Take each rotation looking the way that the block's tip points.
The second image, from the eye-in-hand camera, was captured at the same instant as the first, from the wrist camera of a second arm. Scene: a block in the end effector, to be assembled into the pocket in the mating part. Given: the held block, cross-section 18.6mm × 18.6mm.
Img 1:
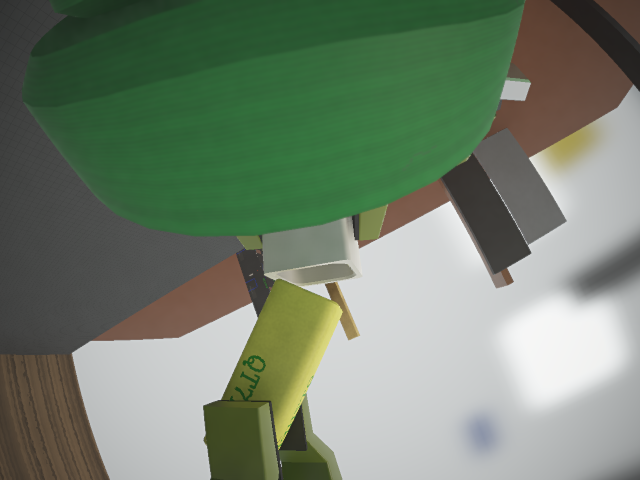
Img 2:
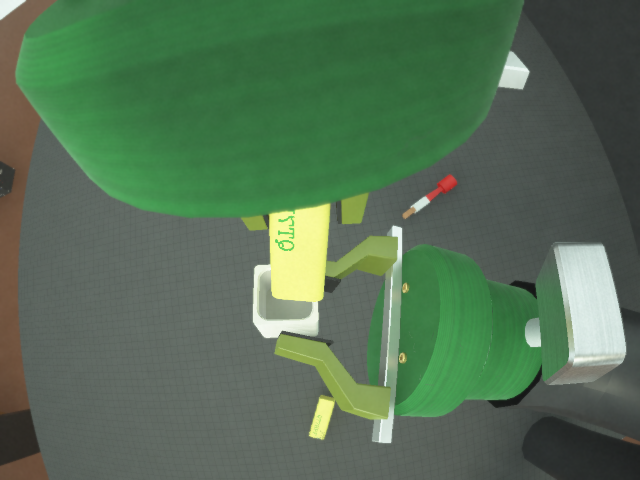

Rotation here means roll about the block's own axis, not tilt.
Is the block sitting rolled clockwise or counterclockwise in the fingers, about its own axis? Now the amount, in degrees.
3° clockwise
